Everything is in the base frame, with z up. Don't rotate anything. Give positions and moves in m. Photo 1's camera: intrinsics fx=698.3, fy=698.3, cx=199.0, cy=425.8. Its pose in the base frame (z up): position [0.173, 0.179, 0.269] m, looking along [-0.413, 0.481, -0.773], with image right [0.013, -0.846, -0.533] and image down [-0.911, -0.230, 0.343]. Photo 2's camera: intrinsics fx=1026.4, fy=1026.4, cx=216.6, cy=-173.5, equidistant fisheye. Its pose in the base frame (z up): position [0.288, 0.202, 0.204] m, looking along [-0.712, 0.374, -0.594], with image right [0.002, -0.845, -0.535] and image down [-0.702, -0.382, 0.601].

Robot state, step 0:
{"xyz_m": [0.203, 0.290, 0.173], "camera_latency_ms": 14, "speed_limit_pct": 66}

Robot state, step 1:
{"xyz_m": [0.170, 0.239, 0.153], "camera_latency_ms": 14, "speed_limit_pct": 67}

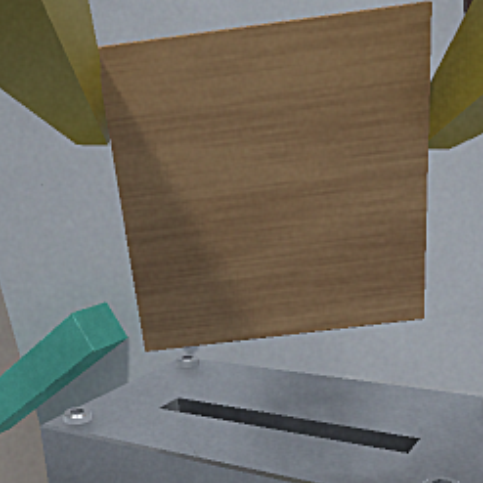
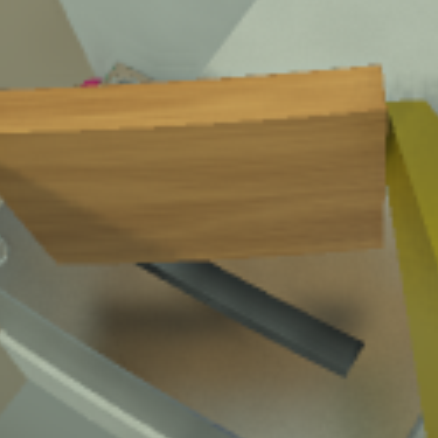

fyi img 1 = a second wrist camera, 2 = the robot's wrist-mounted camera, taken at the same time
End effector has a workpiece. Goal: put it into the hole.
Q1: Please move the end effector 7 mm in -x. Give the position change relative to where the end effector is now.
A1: [-0.007, 0.000, 0.000]

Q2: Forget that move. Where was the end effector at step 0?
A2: [0.203, 0.290, 0.173]

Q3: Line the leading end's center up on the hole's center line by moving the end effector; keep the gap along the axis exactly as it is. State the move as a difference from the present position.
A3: [0.000, 0.000, 0.001]
